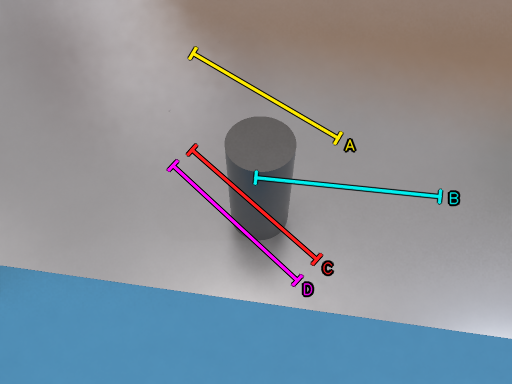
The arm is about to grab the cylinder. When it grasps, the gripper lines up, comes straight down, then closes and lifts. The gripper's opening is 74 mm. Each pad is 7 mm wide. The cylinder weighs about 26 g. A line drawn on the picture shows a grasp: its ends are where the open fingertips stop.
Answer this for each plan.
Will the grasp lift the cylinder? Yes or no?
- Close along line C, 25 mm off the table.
Yes
